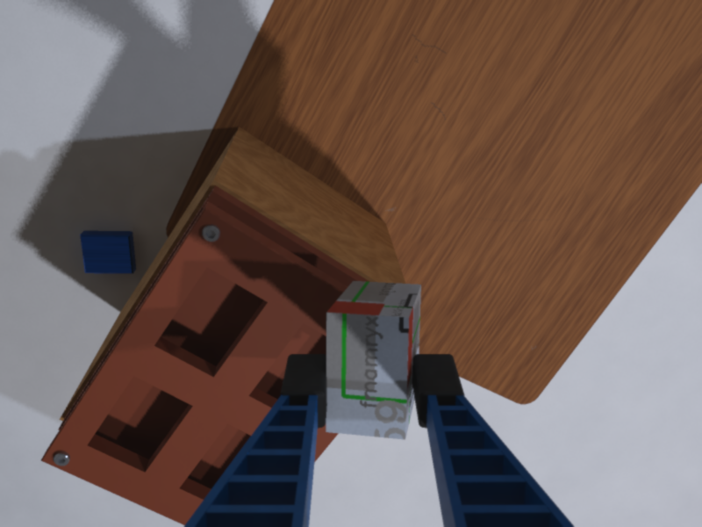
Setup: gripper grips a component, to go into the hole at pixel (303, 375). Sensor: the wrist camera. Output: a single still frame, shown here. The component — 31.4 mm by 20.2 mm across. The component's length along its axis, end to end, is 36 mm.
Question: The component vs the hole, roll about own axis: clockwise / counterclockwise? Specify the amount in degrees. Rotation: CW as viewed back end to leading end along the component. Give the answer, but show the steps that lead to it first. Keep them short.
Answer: Across its leading end, its midline runs from [352, 331] to [419, 336]
Matched to the hole, that would run from [358, 313] to [412, 354]
So it's rolled about 35° counterclockwise
Answer: Counterclockwise, 35°
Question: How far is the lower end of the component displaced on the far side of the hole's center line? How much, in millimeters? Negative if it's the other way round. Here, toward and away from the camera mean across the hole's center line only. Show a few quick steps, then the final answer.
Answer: Leading end at [385, 333], hole at [303, 375]
Gap along the axis ≈ 15.3 mm
Pushed straight in, it lands at [380, 310]
Its miss has a component of 57.3 px towards the camera
Scale that way ≈ 2.66 px/mm
Offset = 57.3 / 2.66 = 21.5 mm
Answer: -21.5
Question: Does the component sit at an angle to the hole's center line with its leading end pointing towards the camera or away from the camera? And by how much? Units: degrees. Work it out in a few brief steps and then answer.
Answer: Leading end at [385, 333]
30 mm back along its center line: [369, 368]
If it were straight, that would be at [398, 391]
The difference has a component of 22.4 px towards the camera
At about 3.31 px/mm, that's 22.4 / 3.31 = 6.8 mm
Its back end leans asin(6.8 / 30) = 13° that way, so its leading end points away from the camera
Answer: Away, 13°
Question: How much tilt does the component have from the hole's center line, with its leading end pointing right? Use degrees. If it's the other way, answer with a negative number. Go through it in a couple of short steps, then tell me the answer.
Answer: Leading end at [385, 333]
30 mm back along its center line: [369, 368]
If it were straight, that would be at [398, 391]
The difference has a component of 26.8 px left
At about 3.9 px/mm, that's 26.8 / 3.9 = 6.9 mm
Its back end leans asin(6.9 / 30) = 13° that way, so its leading end points right
Answer: +13
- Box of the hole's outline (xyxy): [248, 323, 358, 424]
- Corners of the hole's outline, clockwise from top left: [303, 323], [358, 355], [303, 424], [248, 395]
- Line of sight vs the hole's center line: 33°
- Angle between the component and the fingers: 14°
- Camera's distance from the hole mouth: 22.0 cm
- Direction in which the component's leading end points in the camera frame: [0.18, -0.18, 0.97]
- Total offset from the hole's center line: 34.7 mm
